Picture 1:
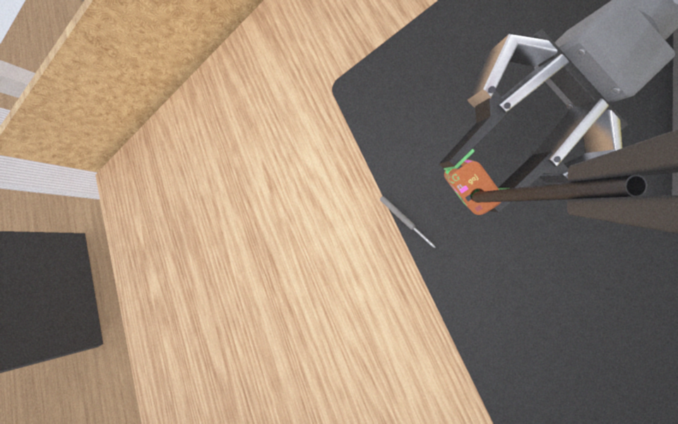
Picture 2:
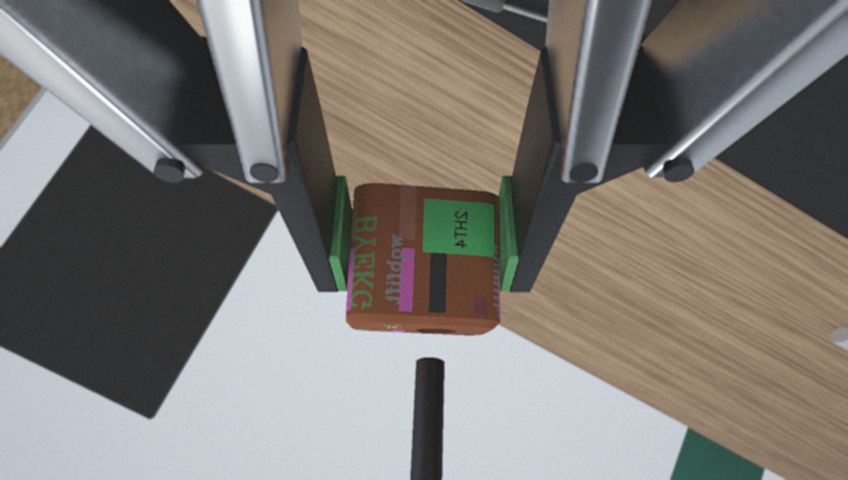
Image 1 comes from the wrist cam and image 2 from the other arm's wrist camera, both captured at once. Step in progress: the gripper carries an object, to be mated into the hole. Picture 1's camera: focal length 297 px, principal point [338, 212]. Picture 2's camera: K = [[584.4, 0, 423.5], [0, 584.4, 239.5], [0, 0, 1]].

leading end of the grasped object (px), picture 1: [477, 197]
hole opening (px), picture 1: [477, 195]
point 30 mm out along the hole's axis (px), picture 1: [490, 204]
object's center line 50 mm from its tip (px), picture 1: [528, 193]
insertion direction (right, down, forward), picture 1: [0.19, -0.24, 0.95]
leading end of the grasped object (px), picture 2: [430, 362]
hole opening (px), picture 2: [436, 330]
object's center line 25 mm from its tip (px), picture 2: [426, 474]
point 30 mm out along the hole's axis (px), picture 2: [432, 465]
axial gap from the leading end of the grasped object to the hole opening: 7.3 mm
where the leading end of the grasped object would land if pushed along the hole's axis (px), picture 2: [431, 331]
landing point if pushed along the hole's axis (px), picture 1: [475, 195]
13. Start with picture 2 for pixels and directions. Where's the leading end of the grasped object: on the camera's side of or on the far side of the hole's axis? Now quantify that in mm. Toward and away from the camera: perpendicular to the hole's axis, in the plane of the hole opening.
far side, 1.2 mm
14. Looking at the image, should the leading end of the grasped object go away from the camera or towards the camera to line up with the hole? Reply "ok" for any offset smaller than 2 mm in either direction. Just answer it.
ok
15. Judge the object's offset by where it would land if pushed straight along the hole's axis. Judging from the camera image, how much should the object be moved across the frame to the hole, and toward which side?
1.2 mm toward the right
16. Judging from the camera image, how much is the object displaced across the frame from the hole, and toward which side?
1.2 mm toward the left
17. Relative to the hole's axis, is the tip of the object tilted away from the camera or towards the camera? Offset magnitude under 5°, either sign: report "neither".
away
